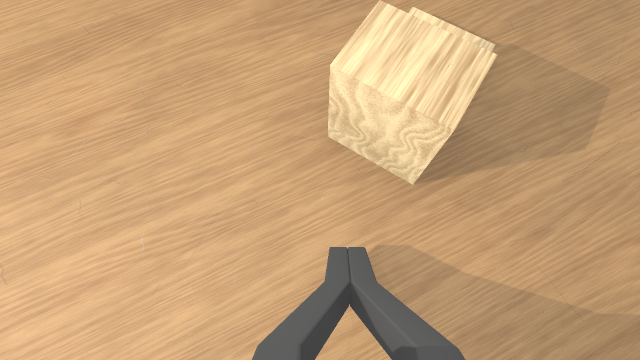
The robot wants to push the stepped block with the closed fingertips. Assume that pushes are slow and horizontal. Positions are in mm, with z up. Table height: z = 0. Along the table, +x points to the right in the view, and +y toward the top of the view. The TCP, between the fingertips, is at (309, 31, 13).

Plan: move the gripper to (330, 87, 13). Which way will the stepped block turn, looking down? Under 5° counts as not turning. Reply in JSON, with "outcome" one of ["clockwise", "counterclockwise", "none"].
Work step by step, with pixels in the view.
The push goes from (346, 259) to (389, 139).
In the view, it goes mostly up.
The center of mass is at (406, 92). Projected to the push's height, it's at (401, 104).
The push's line passes through the center of mass.
Pushing up, through the center of mass, slides it with almost no turn.
Answer: {"outcome": "none"}
